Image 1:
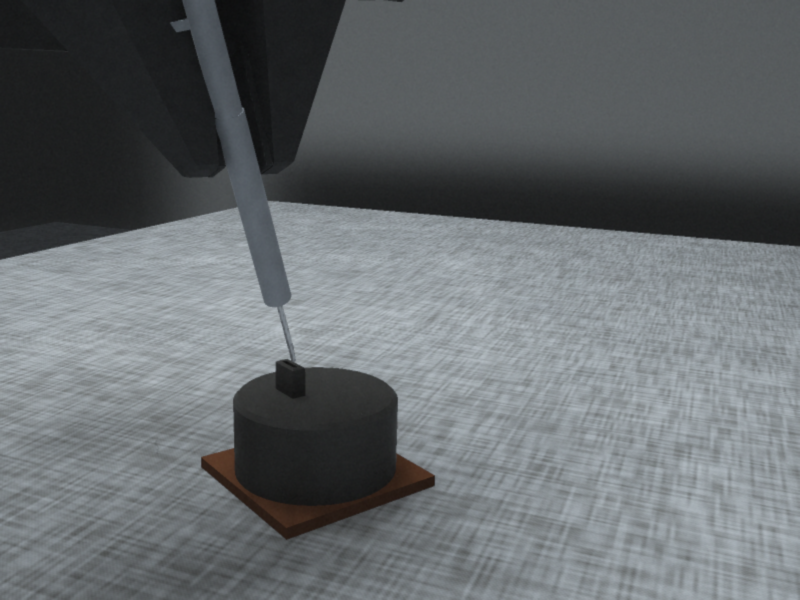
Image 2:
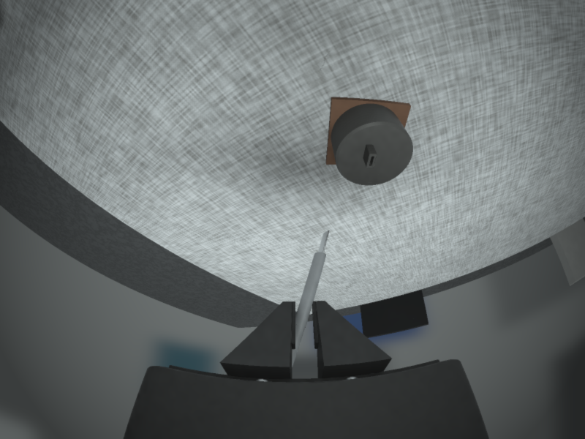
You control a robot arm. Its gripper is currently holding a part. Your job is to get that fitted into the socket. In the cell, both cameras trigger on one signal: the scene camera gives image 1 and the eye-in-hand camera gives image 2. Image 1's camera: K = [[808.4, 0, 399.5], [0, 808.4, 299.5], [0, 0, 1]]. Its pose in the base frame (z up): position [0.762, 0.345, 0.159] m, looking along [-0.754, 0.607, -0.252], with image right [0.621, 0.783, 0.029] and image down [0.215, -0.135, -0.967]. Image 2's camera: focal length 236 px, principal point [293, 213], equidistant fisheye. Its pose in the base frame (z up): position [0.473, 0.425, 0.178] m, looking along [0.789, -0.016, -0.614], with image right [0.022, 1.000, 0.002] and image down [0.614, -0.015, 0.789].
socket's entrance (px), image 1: [290, 363]
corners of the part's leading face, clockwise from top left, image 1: [289, 348], [293, 347], [296, 361], [291, 362]
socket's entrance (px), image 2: [371, 161]
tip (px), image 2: [326, 232]
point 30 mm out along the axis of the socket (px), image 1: [289, 269]
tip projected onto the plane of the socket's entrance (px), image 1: [293, 428]
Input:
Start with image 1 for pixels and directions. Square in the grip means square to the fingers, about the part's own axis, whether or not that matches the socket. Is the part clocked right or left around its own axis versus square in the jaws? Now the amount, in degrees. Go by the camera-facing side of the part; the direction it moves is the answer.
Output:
27° left
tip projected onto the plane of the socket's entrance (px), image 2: [324, 208]
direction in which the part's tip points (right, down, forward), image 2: [0.30, -0.81, 0.51]
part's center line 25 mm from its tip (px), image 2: [316, 267]
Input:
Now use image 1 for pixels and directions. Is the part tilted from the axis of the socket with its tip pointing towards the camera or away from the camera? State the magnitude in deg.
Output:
13° away
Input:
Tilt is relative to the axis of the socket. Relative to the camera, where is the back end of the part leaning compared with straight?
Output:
Toward the camera
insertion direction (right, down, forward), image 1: [-0.03, 0.97, 0.25]
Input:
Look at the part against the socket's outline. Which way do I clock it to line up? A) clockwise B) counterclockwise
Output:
B
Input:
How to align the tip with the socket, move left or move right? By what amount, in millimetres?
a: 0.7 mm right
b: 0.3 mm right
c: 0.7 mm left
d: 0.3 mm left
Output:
c
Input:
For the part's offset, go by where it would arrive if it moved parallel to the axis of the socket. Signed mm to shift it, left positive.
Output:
0.7 mm
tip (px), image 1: [292, 355]
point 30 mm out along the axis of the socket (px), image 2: [385, 201]
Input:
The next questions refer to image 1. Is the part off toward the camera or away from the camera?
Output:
toward the camera
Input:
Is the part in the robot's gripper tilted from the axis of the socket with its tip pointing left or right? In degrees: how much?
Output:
12° right
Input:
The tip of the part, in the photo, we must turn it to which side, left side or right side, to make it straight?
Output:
left
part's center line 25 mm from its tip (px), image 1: [268, 265]
